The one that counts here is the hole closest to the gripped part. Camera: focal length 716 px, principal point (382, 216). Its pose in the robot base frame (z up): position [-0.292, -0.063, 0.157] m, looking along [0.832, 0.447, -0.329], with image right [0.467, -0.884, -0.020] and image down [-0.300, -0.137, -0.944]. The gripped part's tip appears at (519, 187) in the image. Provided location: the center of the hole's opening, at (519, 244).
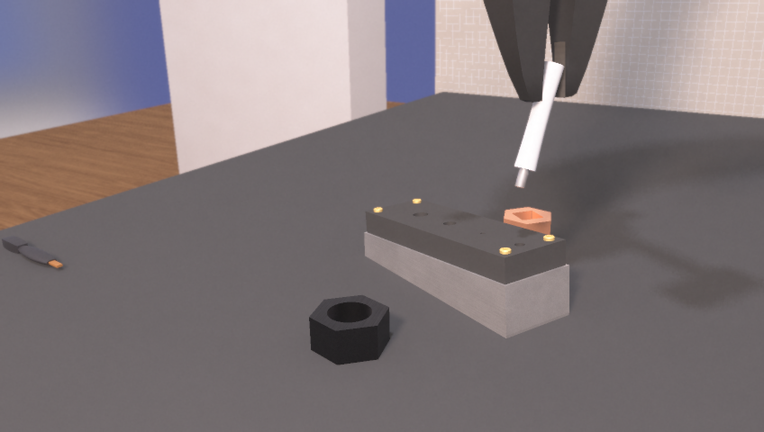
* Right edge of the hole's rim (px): (525, 244)
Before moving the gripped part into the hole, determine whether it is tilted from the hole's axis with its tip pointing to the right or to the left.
Left
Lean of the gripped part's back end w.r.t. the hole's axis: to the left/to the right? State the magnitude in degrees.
16 degrees right
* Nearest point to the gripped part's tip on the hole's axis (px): (518, 186)
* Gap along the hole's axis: 28.5 mm
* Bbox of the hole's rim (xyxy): [514, 243, 525, 246]
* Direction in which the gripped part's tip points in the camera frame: [-0.25, 0.97, 0.06]
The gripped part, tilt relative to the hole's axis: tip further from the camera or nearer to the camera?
Nearer
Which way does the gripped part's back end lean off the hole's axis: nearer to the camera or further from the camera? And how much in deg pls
15 degrees further
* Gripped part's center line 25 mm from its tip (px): (534, 134)
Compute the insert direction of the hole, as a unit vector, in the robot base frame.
[-0.04, -0.08, -1.00]
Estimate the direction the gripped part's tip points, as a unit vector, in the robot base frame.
[-0.36, 0.12, -0.93]
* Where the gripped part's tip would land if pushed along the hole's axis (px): (520, 245)
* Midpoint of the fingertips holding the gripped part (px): (548, 99)
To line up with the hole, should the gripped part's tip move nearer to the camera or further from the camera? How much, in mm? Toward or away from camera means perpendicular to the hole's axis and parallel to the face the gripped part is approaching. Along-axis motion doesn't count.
1.2 mm further
